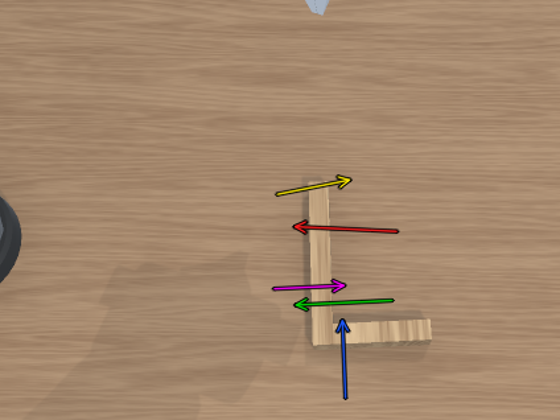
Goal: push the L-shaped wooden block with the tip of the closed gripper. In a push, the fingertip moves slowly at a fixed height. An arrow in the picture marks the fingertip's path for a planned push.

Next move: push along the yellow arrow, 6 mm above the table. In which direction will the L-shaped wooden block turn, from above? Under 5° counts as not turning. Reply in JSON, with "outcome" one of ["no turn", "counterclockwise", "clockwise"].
{"outcome": "clockwise"}

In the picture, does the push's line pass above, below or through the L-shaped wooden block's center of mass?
Above it

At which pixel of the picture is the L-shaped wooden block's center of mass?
(342, 288)

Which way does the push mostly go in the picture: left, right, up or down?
right
